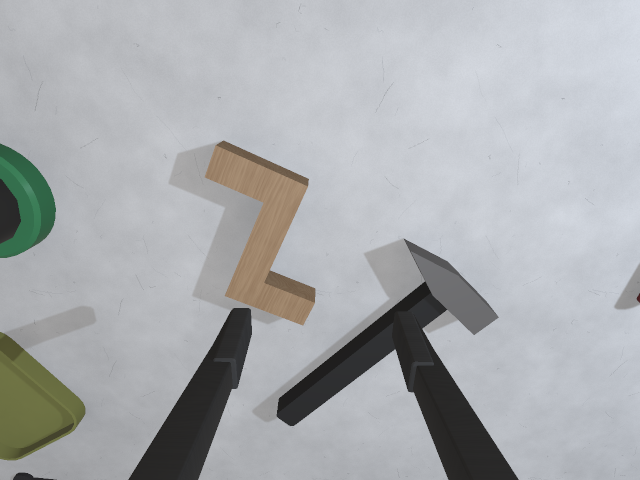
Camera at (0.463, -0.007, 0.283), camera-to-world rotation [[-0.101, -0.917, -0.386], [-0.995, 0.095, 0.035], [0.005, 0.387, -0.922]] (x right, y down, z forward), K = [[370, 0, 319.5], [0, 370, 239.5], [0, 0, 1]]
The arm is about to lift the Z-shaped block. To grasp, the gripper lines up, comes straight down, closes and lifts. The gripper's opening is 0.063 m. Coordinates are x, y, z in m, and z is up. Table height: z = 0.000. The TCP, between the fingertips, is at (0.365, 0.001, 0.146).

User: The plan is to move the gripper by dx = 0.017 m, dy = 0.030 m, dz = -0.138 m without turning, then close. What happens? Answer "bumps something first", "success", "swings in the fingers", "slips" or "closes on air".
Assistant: success
